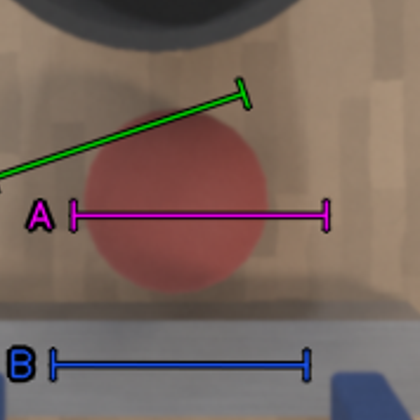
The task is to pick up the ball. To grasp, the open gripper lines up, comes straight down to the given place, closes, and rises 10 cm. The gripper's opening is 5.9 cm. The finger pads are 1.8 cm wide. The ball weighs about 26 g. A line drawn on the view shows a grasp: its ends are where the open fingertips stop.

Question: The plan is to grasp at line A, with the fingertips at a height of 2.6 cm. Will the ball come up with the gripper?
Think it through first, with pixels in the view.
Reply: Open fingertips: [73, 215] and [326, 215]
Way in: clear.
The fingers overlap it by 1.8 cm from their tips.
Width at the pads: 4.2 cm
Once gripped, the pads press on it about 10° from head-on.
Weight: about 26 g
Center of mass: [176, 200], 0.3 cm horizontally from the middle of where it's gripped
The pads can hold that.
Answer: Yes
